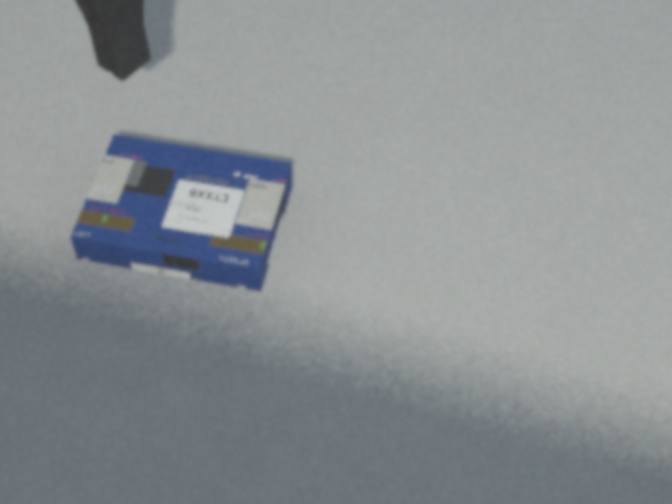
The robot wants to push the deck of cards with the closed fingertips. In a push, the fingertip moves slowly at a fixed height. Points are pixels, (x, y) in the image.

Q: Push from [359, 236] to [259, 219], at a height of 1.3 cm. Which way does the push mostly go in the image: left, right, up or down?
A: left

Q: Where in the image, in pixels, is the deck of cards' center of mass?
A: [185, 210]

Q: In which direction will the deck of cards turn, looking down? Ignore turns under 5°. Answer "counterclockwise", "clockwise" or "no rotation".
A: no rotation
